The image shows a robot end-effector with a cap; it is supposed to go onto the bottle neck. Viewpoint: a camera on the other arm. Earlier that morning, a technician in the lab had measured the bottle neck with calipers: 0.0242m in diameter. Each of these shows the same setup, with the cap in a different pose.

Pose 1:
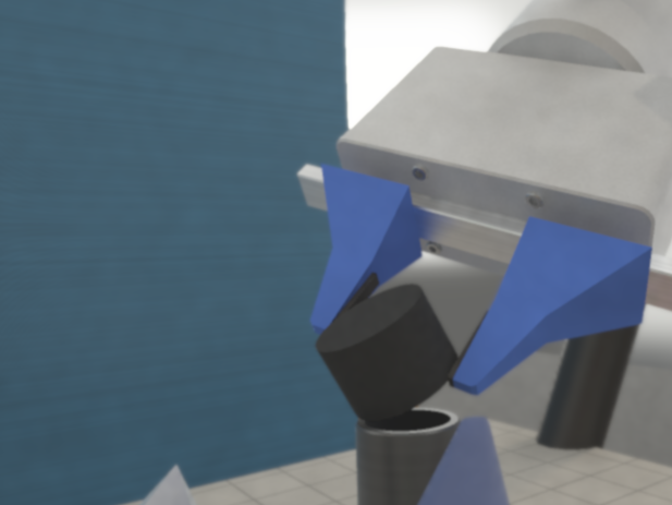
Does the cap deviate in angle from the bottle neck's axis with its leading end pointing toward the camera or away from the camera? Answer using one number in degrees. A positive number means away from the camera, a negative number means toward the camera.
15
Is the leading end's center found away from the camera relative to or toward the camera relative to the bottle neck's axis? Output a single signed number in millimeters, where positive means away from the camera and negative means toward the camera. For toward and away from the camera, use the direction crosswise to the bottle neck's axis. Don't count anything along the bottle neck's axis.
7.0
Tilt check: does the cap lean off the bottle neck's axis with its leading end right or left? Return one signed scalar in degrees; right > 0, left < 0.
26
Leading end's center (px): [406, 383]
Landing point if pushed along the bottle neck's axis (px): [407, 412]
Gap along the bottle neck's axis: 6.9 mm

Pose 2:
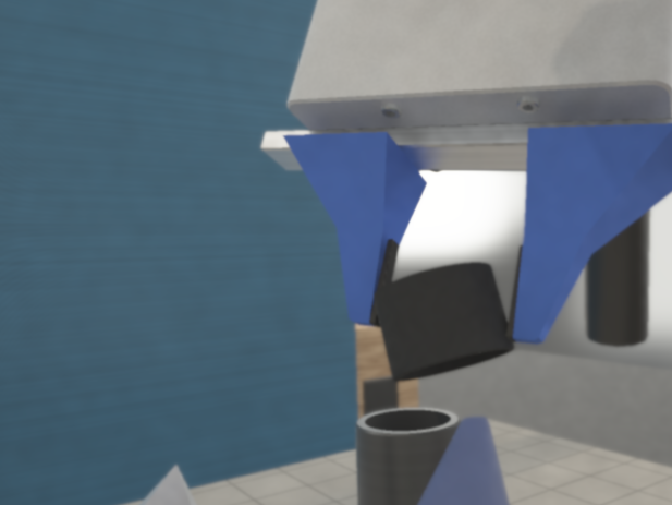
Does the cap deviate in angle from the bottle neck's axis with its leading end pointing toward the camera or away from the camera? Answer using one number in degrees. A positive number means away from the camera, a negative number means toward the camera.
-15
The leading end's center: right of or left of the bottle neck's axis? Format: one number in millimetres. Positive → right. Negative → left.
10.9
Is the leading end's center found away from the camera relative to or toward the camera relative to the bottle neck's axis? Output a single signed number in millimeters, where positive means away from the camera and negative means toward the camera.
-5.0
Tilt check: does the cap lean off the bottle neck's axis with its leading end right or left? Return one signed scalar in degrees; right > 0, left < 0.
12
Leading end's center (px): [454, 365]
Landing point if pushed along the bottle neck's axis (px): [456, 423]
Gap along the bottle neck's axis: 12.9 mm

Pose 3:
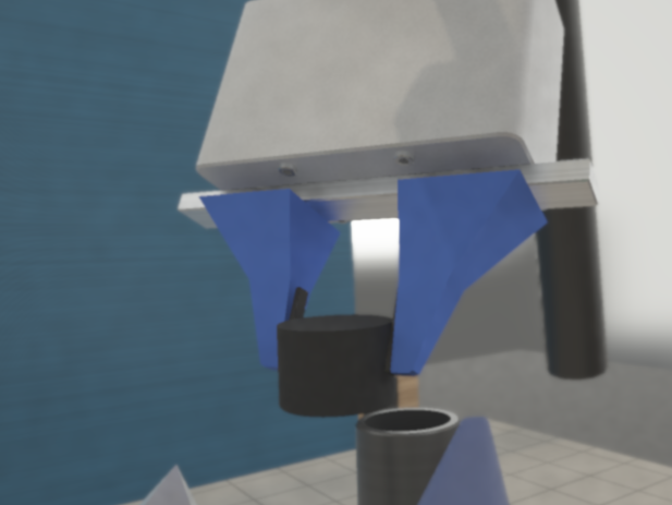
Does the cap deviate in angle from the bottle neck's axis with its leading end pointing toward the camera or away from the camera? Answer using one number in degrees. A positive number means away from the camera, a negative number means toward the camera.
2
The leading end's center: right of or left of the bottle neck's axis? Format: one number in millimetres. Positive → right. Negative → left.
-16.3
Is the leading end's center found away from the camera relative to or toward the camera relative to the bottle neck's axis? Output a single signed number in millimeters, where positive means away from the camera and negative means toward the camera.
11.1
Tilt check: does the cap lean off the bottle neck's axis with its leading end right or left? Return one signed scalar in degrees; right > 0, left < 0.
0
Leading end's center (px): [338, 401]
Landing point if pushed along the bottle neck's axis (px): [338, 412]
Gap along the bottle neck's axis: 2.7 mm

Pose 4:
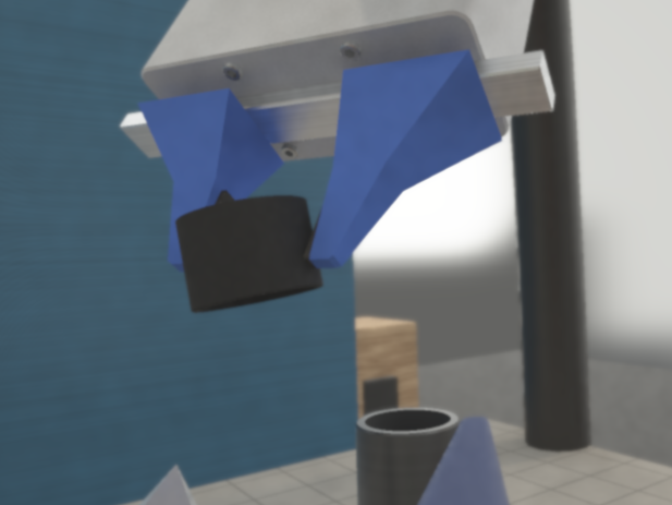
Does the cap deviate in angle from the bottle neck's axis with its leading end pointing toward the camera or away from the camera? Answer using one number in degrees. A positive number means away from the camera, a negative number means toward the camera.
-6
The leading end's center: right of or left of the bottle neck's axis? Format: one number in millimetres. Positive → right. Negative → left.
-31.9
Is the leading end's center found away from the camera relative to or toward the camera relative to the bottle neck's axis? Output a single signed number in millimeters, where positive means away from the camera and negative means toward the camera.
-5.4
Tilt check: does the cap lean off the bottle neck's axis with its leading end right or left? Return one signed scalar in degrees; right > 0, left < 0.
10
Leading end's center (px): [259, 299]
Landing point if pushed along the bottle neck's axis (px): [263, 436]
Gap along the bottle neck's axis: 29.3 mm

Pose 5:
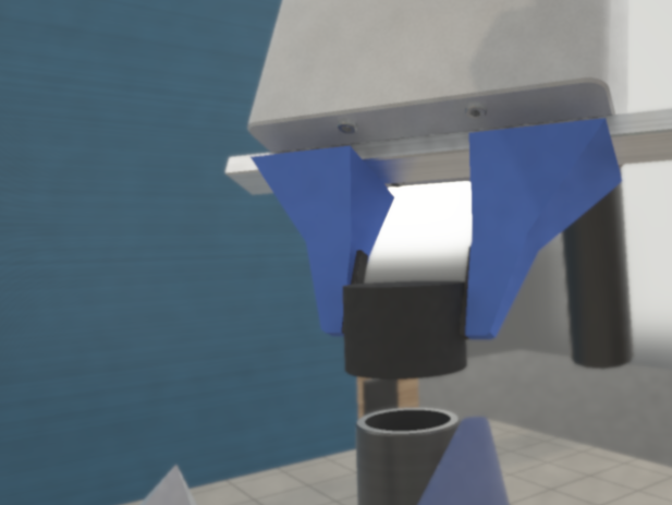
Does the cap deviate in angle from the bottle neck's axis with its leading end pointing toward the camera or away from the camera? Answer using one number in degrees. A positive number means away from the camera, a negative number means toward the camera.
0
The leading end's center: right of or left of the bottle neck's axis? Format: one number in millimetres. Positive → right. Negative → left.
0.0
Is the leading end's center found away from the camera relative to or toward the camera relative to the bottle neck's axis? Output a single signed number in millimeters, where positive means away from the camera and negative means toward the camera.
0.0
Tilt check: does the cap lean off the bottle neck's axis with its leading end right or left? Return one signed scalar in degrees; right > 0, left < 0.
0
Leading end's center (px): [406, 368]
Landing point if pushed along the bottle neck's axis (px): [407, 419]
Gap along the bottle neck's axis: 11.8 mm

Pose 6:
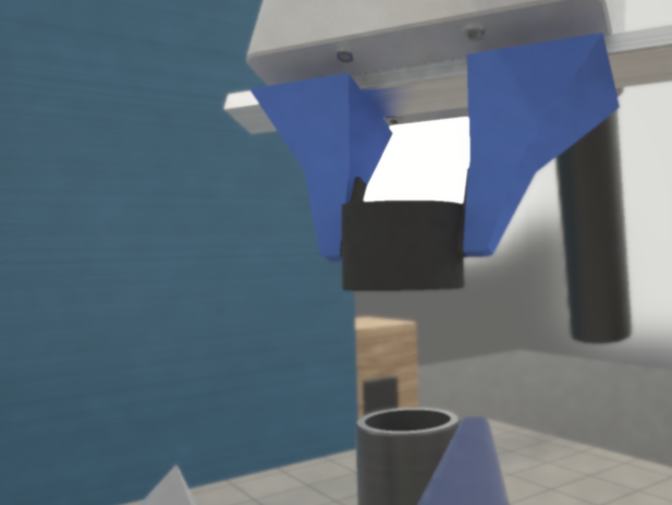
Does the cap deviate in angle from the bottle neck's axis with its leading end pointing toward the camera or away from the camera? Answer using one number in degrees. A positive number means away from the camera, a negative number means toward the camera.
-1
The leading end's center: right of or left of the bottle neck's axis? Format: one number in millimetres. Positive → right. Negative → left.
0.0
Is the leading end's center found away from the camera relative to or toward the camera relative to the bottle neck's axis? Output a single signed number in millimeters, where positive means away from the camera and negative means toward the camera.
-0.1
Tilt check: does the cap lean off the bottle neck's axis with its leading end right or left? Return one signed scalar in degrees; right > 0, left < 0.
-1
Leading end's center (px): [403, 288]
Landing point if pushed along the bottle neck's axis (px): [407, 419]
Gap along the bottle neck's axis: 30.0 mm

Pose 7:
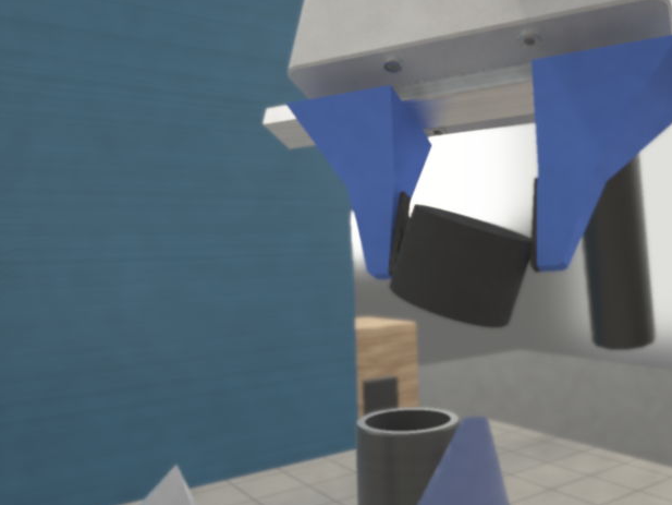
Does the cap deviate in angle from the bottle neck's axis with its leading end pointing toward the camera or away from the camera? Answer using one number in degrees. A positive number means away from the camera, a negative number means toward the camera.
9
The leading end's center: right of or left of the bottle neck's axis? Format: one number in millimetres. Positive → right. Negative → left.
10.1
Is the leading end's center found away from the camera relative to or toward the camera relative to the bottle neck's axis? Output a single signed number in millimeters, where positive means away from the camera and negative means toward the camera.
-4.2
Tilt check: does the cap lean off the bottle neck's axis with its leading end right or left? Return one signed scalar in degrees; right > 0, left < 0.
-19
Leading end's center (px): [448, 304]
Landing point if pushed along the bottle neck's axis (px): [452, 422]
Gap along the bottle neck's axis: 26.4 mm
